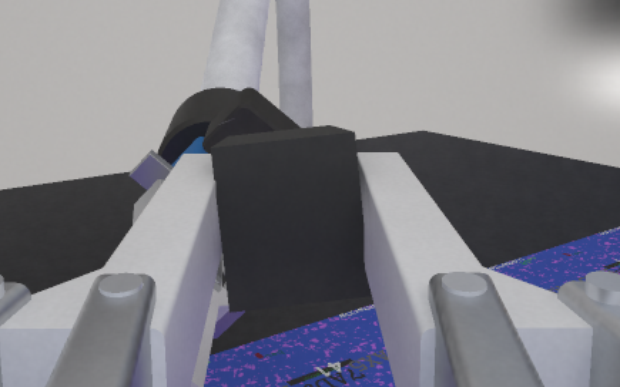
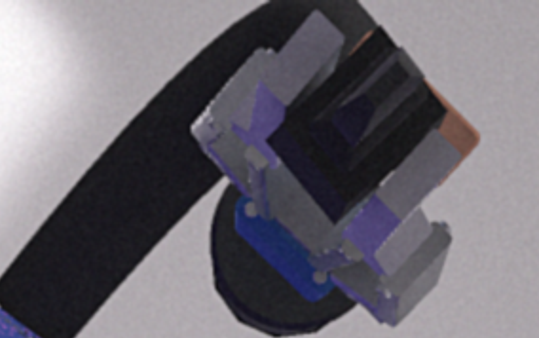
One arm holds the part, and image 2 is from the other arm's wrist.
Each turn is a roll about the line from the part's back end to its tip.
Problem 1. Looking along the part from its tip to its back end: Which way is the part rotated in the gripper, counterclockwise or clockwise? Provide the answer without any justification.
Clockwise
